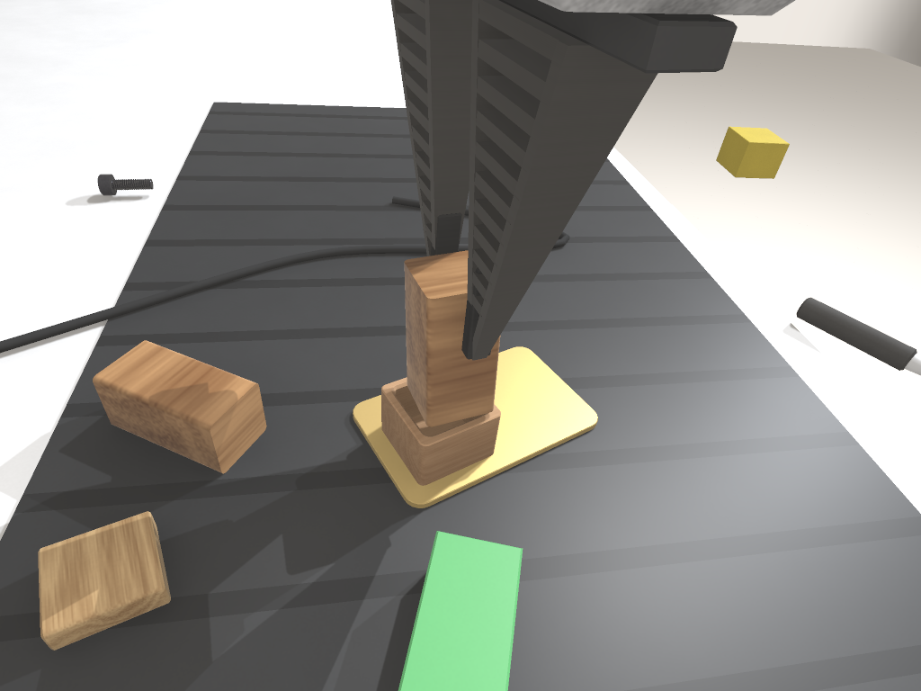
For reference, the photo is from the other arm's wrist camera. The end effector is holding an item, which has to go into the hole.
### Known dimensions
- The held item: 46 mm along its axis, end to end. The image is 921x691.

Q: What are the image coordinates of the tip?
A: (449, 396)

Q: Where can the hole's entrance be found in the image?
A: (440, 399)

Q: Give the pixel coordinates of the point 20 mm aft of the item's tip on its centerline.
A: (451, 347)

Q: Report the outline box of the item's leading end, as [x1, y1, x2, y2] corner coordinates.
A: [405, 369, 495, 427]

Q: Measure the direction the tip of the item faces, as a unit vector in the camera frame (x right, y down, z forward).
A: [-0.04, 0.80, 0.59]

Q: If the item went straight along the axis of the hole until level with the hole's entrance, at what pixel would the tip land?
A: (449, 399)

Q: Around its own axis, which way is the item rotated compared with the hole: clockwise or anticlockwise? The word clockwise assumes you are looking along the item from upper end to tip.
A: Clockwise

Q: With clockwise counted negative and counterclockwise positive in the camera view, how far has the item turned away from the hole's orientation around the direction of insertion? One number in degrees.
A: -11°

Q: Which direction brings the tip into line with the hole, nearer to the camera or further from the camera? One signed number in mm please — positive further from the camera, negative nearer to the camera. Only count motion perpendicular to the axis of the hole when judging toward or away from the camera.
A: -0.7

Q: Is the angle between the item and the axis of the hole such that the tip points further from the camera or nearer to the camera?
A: Nearer

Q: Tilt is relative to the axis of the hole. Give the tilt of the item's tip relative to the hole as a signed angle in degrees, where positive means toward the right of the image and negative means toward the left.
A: +3°

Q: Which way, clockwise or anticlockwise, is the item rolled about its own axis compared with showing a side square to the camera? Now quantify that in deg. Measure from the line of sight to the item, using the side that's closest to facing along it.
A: 22° anticlockwise
